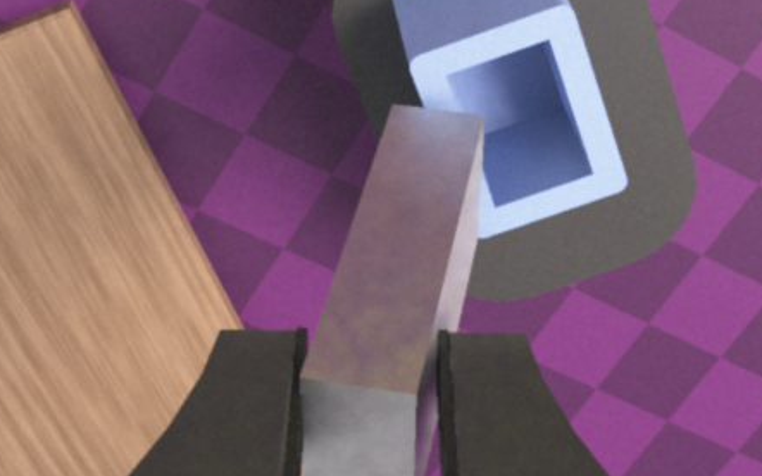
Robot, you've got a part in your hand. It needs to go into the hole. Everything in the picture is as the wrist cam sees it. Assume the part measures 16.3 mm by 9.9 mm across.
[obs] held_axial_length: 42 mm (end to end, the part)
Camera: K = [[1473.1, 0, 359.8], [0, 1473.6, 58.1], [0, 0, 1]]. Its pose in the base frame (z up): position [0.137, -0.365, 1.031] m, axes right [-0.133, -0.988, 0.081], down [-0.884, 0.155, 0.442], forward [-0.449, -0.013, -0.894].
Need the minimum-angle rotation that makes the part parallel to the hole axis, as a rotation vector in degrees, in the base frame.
[17, 4, 0]

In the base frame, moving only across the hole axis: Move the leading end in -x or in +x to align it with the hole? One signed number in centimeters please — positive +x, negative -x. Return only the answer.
0.26

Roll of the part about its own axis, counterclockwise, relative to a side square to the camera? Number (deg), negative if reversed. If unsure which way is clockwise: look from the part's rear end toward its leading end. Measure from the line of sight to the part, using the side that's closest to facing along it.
11
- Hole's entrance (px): [521, 125]

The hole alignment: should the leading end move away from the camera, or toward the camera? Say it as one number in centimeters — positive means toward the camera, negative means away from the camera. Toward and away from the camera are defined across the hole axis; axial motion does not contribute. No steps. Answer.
0.09

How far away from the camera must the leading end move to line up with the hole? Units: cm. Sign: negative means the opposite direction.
-0.09

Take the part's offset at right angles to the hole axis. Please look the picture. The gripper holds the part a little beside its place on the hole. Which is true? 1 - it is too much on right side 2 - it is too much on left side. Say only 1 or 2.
2

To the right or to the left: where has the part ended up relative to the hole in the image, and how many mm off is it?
To the left, 10.4 mm
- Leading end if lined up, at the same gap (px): [525, 136]
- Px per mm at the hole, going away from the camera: 7.8
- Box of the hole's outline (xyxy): [445, 38, 593, 208]
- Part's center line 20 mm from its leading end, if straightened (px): [462, 275]
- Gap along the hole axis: 0.24 cm
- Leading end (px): [436, 171]
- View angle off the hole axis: 31°

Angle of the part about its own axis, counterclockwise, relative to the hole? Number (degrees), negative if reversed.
-20

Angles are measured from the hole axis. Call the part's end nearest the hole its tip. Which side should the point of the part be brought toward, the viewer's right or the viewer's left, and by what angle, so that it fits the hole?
The viewer's left, 18°
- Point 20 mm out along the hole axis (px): [557, 224]
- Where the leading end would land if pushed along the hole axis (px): [433, 160]
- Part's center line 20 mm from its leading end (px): [403, 290]

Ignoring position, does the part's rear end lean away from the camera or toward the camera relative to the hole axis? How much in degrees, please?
1° away

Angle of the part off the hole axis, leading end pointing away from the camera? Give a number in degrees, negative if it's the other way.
-1

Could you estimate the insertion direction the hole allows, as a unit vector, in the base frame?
[0.00, 0.00, -1.00]
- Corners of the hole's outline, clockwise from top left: [445, 75], [549, 38], [593, 174], [494, 208]
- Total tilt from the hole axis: 18°
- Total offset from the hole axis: 1.04 cm
